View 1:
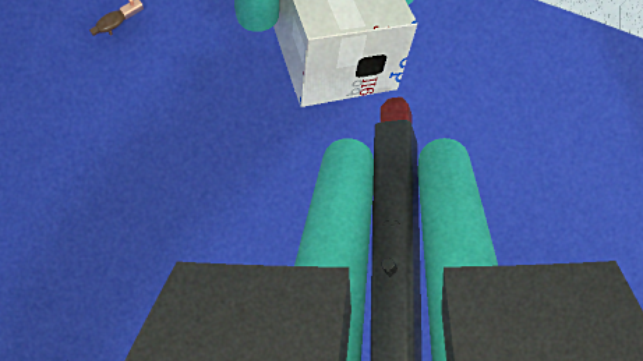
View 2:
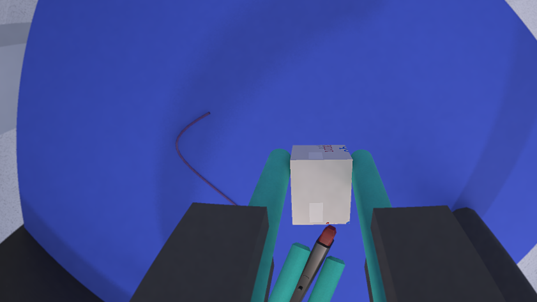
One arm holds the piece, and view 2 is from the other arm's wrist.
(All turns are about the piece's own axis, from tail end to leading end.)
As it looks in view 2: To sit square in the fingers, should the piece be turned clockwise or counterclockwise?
Counterclockwise
